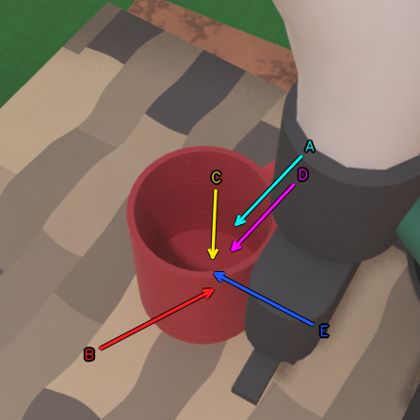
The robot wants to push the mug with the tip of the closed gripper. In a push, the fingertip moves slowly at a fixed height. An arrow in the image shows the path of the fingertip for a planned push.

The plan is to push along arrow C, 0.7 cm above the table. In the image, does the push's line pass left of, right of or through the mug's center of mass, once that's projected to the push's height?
Through it

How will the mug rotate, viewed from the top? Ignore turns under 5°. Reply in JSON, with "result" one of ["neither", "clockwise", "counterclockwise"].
{"result": "neither"}
